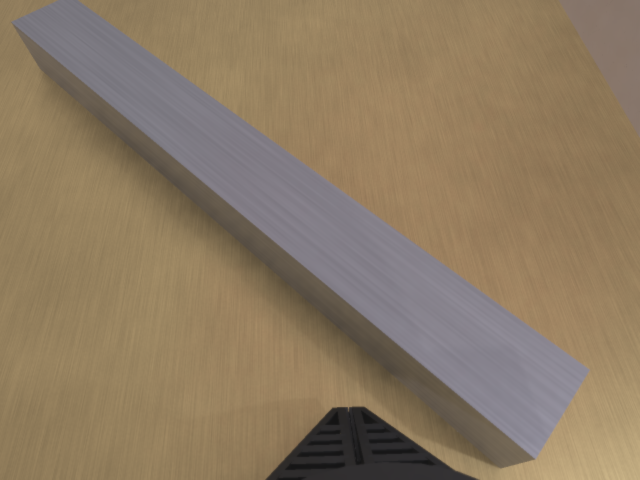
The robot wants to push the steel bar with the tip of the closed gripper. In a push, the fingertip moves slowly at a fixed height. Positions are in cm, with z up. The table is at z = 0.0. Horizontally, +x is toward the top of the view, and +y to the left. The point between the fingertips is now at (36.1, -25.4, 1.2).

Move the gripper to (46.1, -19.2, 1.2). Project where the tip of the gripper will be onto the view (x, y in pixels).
(191, 156)

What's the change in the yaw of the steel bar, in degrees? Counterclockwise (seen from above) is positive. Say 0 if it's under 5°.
0
